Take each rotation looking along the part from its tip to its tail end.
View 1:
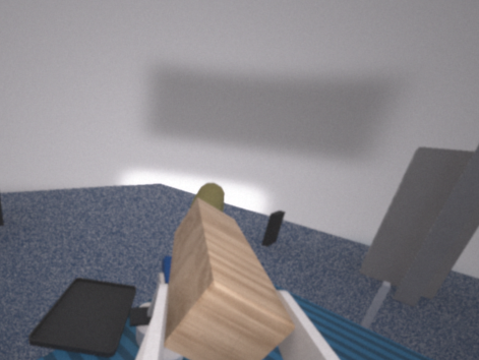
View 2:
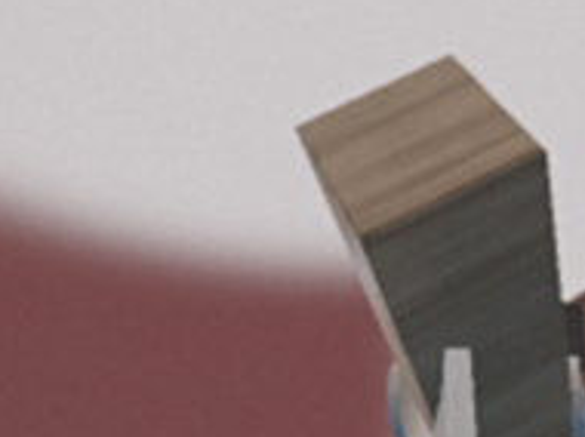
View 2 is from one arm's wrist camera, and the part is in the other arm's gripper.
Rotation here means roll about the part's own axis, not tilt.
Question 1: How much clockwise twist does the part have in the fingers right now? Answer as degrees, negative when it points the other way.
-29
